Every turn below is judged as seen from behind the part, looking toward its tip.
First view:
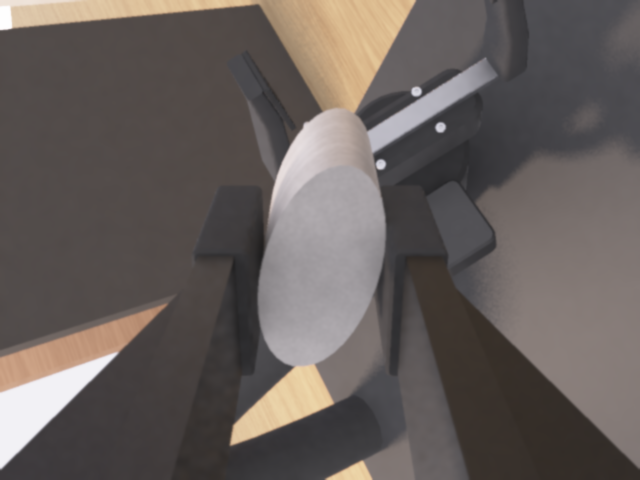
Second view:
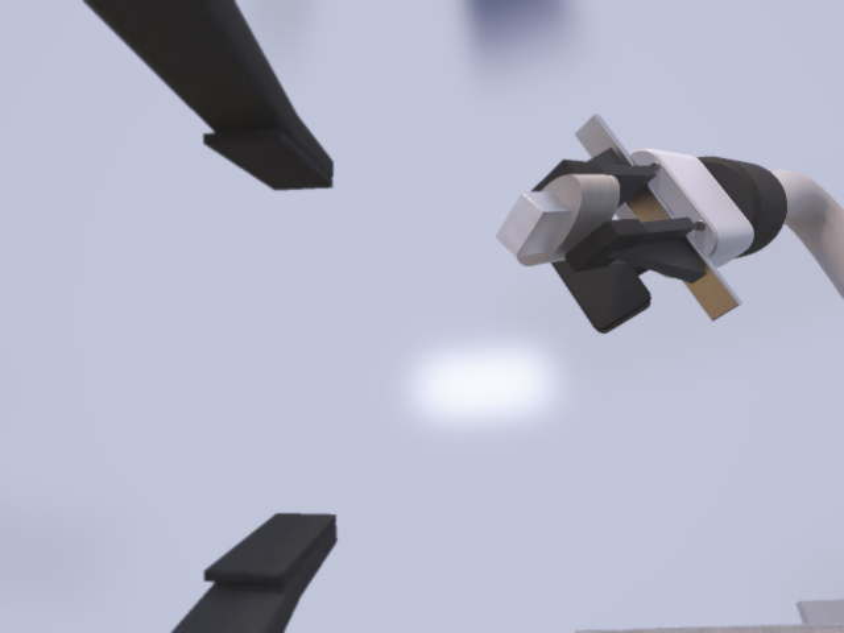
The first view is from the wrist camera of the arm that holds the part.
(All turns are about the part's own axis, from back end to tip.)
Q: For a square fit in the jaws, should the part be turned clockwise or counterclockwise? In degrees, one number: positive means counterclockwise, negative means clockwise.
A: 14
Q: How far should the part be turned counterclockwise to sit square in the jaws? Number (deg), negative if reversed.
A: 14
